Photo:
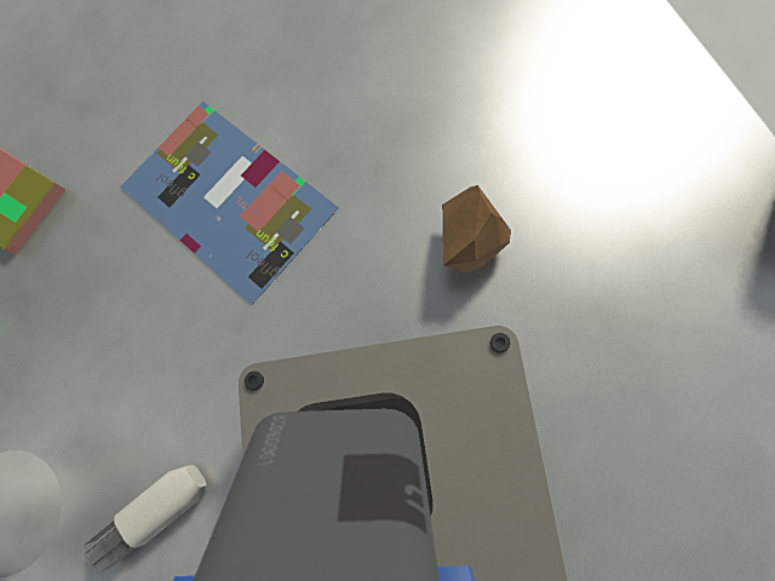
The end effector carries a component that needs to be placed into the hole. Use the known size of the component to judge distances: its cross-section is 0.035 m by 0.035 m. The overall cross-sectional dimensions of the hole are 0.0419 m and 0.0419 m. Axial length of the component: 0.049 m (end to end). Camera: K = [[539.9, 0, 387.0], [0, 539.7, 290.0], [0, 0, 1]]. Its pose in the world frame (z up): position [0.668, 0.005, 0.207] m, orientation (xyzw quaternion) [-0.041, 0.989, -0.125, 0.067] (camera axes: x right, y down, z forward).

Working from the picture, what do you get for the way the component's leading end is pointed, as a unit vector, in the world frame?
[0.18, -0.50, -0.85]
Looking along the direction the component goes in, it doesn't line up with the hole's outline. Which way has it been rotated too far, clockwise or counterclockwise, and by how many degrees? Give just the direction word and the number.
clockwise 8
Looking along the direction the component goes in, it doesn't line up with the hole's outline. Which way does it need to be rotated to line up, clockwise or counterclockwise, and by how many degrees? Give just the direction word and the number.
counterclockwise 8
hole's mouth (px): (356, 469)
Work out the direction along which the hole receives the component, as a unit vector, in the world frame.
[0.00, 0.00, -1.00]
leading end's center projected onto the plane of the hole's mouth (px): (369, 468)
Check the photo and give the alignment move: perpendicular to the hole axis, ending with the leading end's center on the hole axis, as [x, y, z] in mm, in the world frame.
[3.8, 0.8, 0.0]
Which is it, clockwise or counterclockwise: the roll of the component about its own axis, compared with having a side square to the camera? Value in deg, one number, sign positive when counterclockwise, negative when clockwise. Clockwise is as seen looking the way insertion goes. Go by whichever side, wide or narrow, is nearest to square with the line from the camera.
8
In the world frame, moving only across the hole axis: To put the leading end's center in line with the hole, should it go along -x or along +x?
+x
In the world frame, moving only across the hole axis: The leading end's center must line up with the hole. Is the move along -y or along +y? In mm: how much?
+y, 0.8 mm
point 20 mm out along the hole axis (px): (342, 475)
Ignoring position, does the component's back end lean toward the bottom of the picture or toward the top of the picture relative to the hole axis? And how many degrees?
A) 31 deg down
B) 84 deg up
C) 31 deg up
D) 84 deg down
A
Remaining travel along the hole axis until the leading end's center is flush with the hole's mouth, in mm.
Unclear when looking along the axis: probably 29 to 47 mm. A side view would settle it.
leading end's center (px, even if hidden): (338, 481)
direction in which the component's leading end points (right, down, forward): [-0.02, -0.28, 0.96]
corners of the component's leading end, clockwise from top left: (253, 414), (415, 409), (416, 542), (267, 547)
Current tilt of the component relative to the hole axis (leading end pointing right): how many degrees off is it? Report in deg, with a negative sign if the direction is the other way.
-7
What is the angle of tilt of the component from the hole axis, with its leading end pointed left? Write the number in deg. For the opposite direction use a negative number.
7
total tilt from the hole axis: 32 deg
